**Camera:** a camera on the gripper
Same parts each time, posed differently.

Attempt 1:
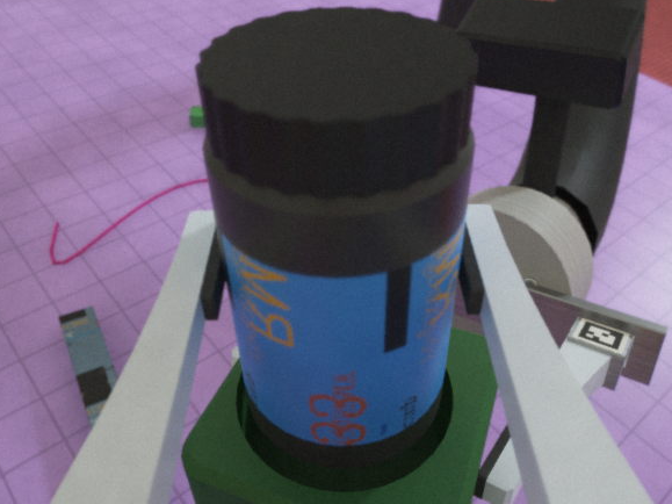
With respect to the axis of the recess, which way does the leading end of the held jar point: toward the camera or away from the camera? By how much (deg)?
0.0 deg
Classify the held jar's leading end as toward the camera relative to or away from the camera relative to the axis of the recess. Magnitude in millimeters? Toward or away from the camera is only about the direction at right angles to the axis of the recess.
0.0 mm

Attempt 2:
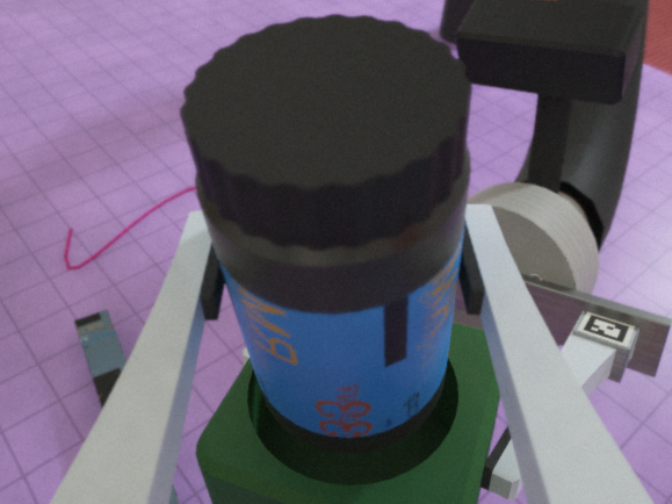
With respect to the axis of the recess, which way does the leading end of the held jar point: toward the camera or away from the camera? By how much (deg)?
8.8 deg away
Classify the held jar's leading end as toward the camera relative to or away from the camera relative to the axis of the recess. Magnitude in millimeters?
3.3 mm away

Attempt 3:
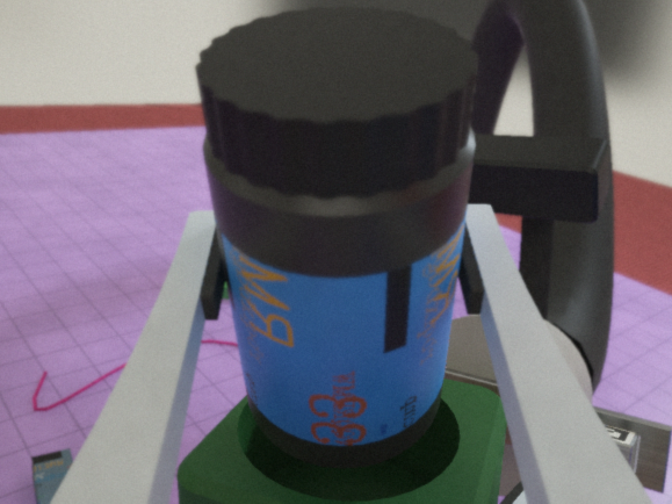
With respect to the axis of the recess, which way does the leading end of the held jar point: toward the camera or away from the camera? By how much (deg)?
21.2 deg away
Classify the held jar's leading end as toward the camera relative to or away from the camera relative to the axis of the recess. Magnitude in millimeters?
3.9 mm away

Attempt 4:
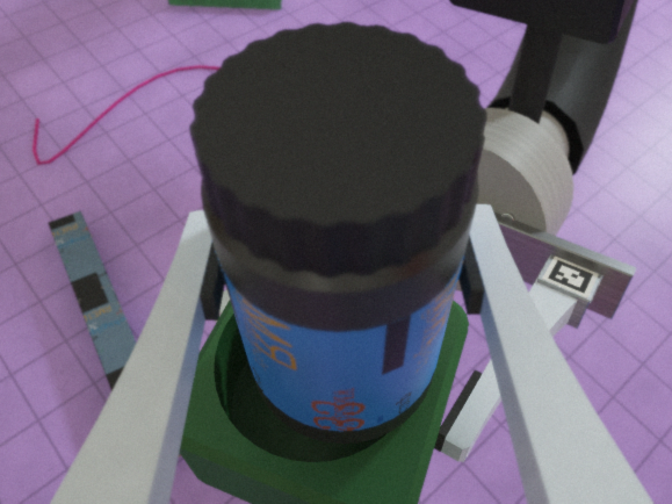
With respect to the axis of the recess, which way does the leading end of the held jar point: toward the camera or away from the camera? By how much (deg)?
0.0 deg

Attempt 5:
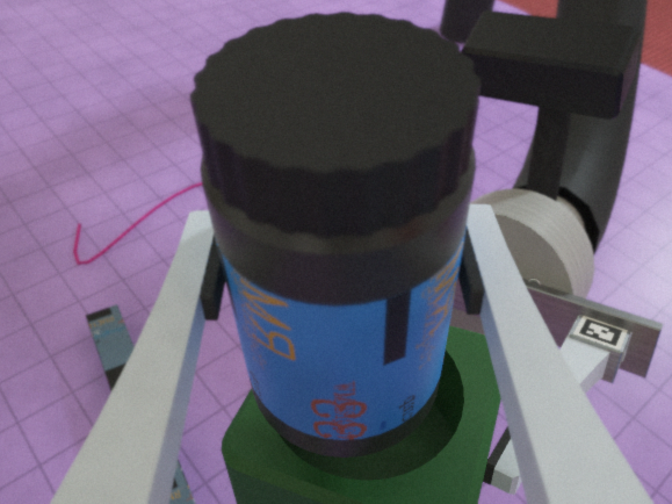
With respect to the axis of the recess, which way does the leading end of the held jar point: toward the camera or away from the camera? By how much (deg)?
5.7 deg away
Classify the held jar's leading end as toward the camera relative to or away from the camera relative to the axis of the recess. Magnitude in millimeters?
4.8 mm toward

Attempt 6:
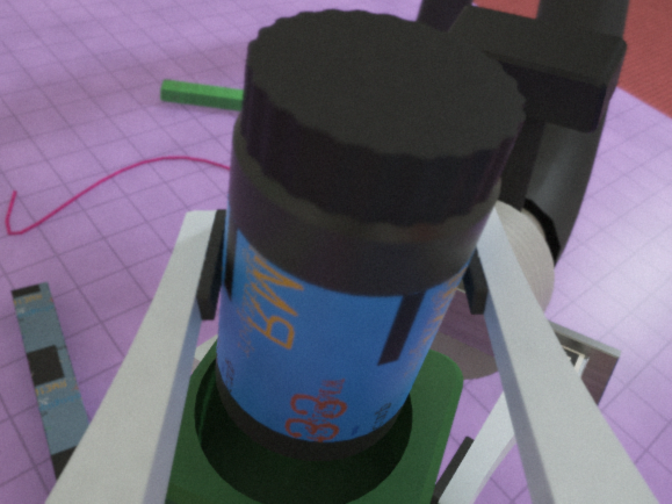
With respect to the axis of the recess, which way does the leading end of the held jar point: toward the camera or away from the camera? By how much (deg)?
1.9 deg away
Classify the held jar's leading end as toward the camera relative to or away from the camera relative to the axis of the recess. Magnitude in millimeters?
5.5 mm away

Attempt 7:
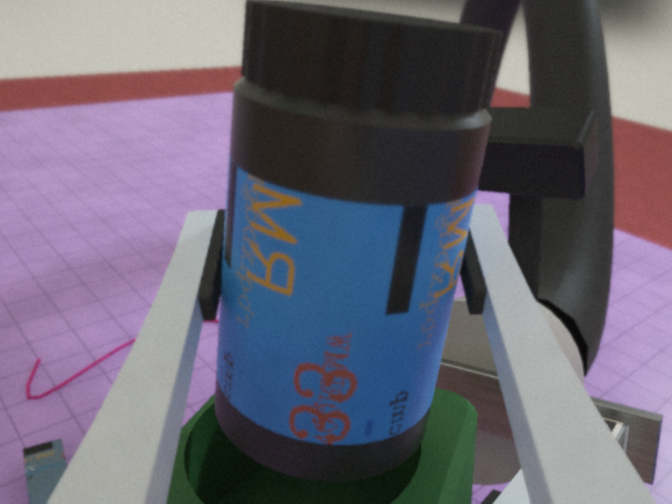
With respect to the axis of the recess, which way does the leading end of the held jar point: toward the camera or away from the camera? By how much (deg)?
0.8 deg away
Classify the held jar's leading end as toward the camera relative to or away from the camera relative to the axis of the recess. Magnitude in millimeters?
0.5 mm away

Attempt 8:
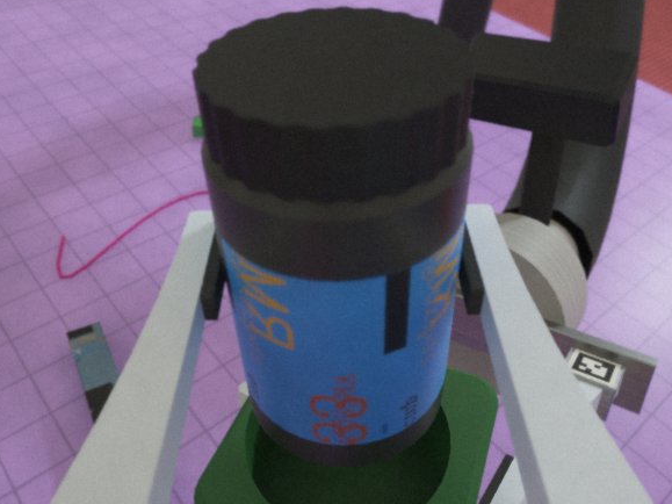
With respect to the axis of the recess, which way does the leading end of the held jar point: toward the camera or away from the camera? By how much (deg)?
0.0 deg
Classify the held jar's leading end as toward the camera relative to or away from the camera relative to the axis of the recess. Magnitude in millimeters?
2.6 mm away
